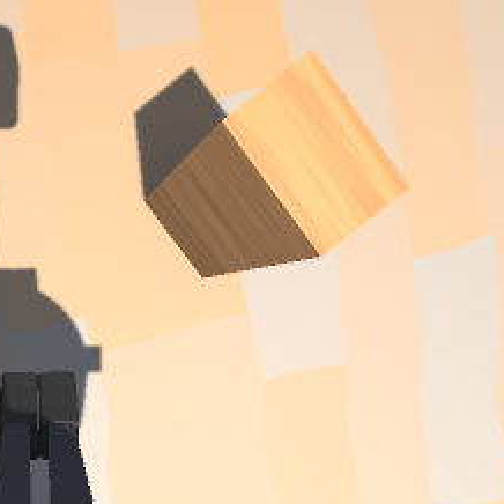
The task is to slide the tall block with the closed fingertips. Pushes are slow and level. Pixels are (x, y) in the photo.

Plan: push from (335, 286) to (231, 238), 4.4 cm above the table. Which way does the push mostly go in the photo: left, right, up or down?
left

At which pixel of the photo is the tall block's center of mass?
(241, 195)

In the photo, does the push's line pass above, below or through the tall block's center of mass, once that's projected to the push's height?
Below it

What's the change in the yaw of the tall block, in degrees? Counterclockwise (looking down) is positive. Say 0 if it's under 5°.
-30
